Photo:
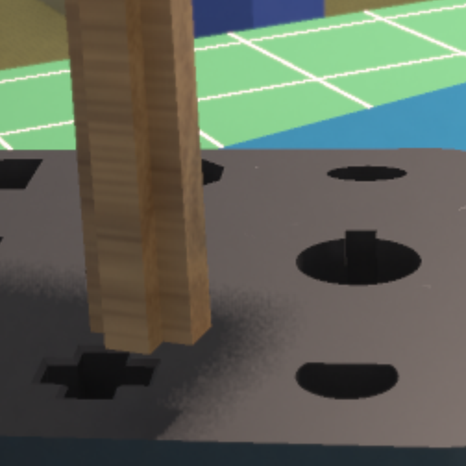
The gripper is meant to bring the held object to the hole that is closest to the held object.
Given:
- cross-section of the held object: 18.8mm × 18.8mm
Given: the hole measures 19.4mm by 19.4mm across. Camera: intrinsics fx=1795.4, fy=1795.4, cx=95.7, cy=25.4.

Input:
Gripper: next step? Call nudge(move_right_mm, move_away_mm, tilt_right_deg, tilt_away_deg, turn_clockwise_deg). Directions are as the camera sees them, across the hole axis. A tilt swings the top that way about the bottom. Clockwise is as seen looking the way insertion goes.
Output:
nudge(-9.8, 8.8, 0, -1, -16)
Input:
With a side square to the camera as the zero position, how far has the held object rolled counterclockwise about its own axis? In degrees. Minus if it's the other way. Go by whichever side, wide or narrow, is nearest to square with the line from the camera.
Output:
-26
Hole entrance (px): [96, 371]
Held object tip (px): [150, 328]
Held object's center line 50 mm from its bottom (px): [130, 43]
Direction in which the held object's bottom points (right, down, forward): [0.07, 0.97, 0.24]
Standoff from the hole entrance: 11.3 mm
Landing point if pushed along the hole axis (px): [154, 389]
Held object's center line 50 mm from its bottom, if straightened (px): [133, 44]
